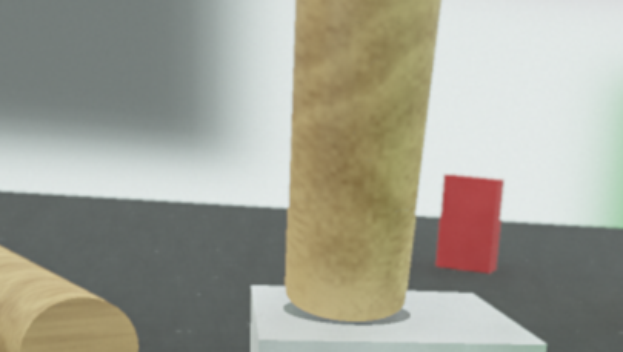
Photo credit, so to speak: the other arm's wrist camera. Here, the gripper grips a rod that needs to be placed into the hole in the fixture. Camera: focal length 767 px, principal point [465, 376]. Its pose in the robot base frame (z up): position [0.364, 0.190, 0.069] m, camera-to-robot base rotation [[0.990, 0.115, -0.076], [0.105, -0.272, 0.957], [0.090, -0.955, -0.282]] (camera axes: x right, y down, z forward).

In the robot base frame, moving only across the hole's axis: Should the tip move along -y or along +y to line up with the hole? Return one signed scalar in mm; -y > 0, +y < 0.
-2.3

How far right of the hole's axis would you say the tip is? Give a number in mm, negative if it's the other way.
-0.5

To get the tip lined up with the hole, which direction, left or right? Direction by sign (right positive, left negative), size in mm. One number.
0.5

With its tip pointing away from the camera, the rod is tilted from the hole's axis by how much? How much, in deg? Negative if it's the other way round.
15

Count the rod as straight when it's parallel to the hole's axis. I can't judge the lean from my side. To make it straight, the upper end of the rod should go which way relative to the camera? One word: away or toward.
away

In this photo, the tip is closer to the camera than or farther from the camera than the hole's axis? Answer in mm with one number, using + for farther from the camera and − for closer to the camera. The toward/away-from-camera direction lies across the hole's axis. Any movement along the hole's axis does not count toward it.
-2.2

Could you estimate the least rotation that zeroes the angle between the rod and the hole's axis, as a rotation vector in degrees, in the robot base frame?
[-14, -5, 0]

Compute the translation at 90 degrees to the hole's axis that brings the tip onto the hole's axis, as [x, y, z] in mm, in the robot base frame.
[0.0, 2.3, 0.0]

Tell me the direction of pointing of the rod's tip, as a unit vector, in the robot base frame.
[-0.09, 0.24, -0.97]

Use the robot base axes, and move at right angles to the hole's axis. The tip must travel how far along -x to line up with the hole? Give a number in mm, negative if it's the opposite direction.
0.0
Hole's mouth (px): [347, 310]
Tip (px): [346, 293]
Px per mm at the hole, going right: 4.3
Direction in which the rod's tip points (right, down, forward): [-0.15, 0.85, 0.51]
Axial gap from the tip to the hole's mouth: 4.5 mm
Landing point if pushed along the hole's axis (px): [345, 312]
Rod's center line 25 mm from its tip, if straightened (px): [351, 181]
